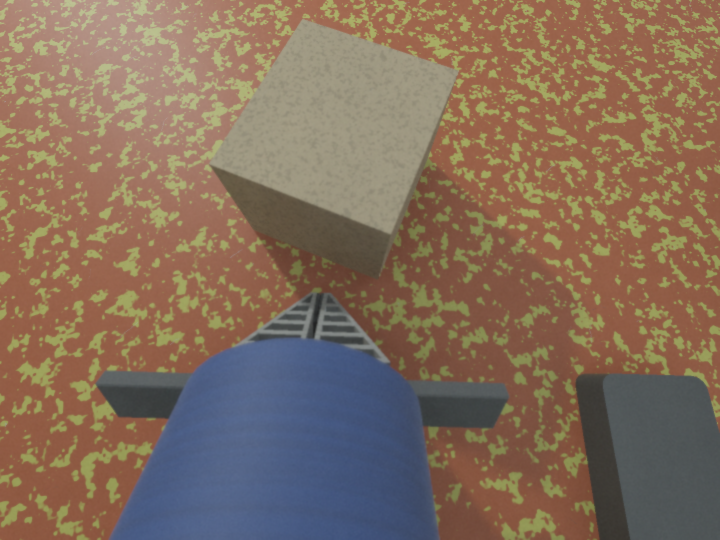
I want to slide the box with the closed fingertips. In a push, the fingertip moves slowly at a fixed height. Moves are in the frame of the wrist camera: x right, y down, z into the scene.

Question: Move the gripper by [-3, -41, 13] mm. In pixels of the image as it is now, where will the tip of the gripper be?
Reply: [317, 222]

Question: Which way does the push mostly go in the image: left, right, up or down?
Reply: up

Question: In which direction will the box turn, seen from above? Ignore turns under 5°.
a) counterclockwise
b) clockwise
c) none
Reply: b
